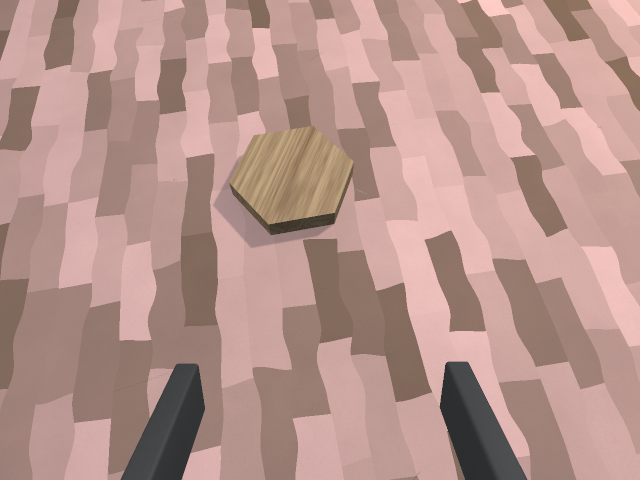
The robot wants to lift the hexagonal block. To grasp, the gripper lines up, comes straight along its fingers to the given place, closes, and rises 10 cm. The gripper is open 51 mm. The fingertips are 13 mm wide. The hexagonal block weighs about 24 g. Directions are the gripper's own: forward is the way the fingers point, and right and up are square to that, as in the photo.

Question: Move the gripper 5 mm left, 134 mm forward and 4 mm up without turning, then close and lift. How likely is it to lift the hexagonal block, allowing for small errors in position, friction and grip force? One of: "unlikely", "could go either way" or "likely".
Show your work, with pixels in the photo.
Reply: Open fingertips: (260, 192) and (360, 191)
Their height above the table: 23 mm
Way in: clear.
Between the pads: nothing. They close 8 mm to the side of it.
Answer: unlikely
